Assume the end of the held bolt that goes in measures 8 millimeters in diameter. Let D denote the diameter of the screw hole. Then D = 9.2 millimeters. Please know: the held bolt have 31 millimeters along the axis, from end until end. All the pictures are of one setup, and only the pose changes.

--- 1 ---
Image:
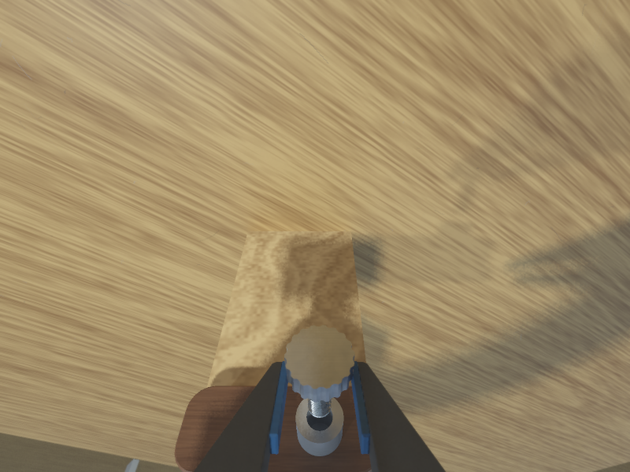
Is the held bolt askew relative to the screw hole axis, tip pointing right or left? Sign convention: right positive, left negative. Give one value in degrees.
0.0

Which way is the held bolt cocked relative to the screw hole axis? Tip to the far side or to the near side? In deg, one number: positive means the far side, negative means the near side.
0.0

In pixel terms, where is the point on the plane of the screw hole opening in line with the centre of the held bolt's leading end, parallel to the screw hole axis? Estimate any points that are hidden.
(319, 416)

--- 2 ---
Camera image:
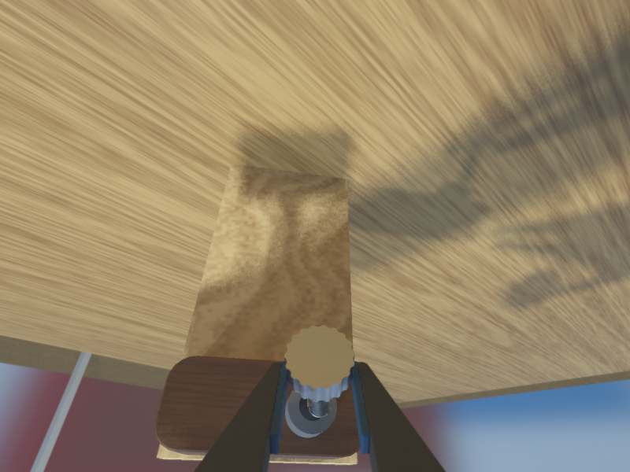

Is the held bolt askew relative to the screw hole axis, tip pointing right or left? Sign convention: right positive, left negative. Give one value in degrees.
8.9

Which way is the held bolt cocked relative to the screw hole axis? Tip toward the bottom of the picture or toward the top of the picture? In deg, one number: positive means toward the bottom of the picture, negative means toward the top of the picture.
14.9

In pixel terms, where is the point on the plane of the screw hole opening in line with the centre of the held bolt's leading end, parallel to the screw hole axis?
(318, 406)

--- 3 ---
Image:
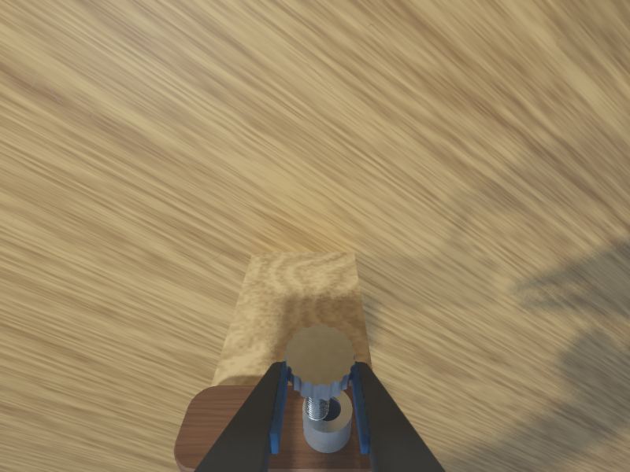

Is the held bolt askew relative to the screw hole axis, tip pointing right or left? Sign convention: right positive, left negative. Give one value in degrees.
-2.2

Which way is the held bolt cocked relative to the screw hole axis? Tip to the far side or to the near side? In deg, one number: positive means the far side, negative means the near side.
6.0

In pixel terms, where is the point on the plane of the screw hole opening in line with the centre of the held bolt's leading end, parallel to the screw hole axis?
(316, 411)

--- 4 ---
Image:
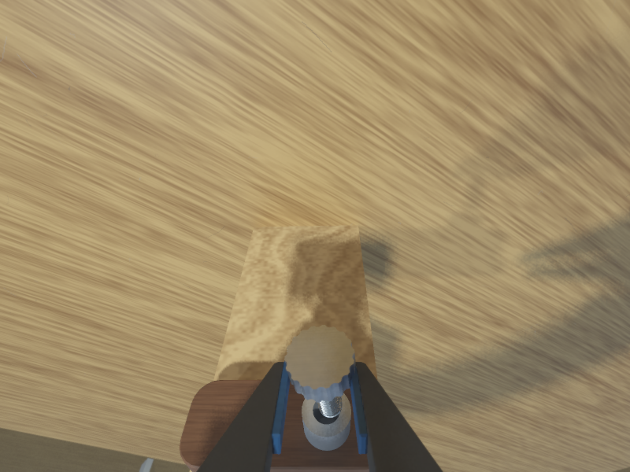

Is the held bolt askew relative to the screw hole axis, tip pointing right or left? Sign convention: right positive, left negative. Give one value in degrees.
5.2

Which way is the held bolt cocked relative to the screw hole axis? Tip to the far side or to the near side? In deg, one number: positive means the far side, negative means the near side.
0.0

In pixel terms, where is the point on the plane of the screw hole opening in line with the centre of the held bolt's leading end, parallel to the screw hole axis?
(330, 410)

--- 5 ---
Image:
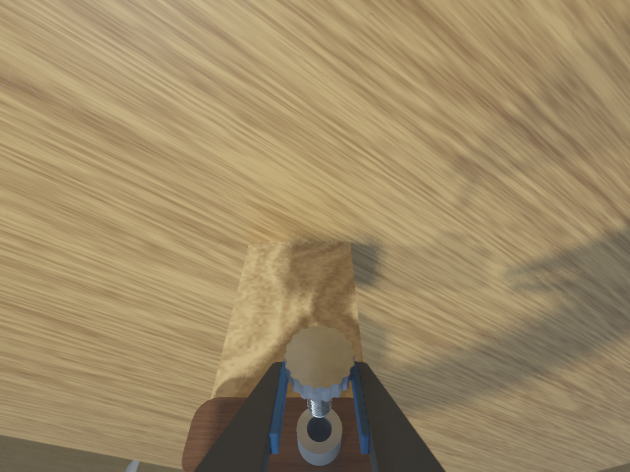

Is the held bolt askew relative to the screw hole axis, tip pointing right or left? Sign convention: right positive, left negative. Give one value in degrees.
0.0

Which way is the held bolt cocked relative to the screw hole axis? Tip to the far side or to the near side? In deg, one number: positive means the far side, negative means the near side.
0.0

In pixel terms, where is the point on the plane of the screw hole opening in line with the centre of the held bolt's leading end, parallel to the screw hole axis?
(319, 428)

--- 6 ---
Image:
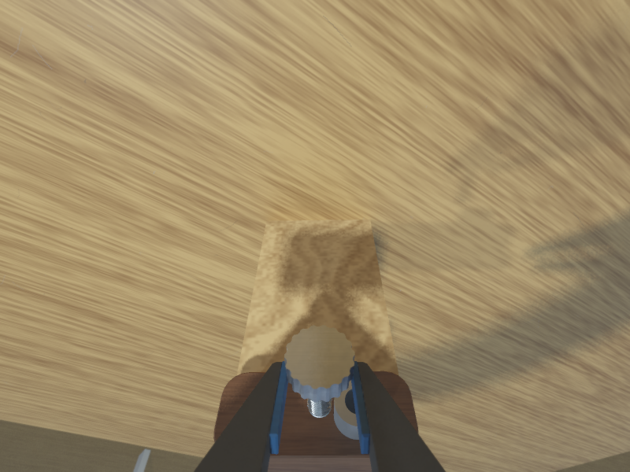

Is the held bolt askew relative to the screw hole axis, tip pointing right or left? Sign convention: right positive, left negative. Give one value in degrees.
-0.9

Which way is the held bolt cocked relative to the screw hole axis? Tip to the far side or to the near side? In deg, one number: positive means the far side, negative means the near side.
-1.4

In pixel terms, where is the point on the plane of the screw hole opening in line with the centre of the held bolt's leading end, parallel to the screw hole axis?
(319, 411)

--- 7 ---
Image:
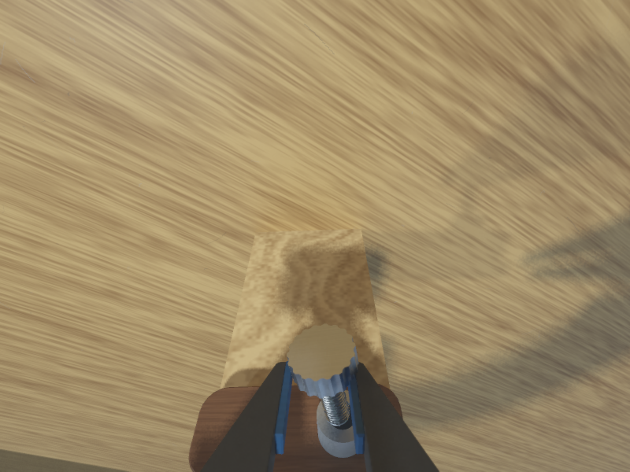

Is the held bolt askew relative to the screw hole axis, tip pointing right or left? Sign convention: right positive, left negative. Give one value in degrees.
8.8

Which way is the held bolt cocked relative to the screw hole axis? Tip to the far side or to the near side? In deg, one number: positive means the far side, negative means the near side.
-6.3

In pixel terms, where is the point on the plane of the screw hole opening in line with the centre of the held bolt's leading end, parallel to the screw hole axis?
(337, 415)
